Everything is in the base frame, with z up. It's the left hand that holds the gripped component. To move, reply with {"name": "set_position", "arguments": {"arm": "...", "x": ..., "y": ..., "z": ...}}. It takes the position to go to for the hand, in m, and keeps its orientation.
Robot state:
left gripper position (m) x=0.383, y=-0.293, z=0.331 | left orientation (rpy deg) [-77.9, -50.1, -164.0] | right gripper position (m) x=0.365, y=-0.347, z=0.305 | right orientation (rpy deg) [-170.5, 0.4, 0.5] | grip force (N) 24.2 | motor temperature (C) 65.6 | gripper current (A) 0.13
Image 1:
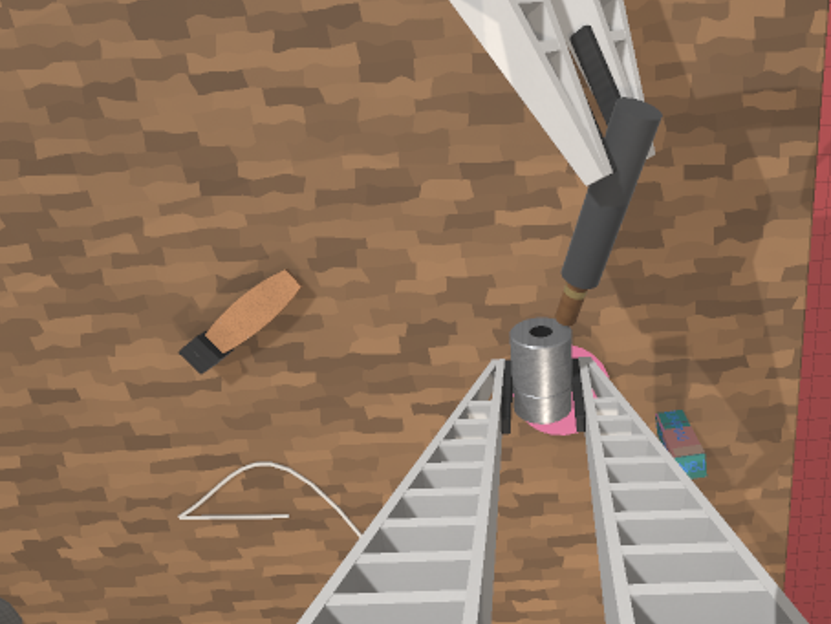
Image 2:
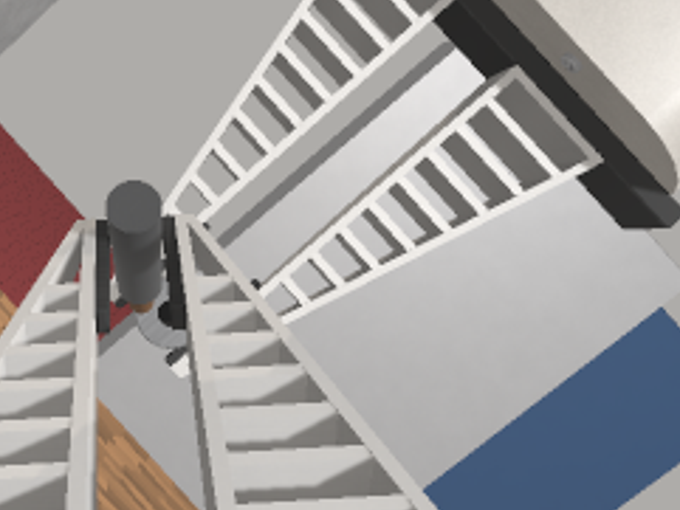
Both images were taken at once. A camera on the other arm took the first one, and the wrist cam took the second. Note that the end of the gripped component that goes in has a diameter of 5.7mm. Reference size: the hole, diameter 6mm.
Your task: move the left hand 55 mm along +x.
{"name": "set_position", "arguments": {"arm": "left", "x": 0.438, "y": -0.293, "z": 0.331}}
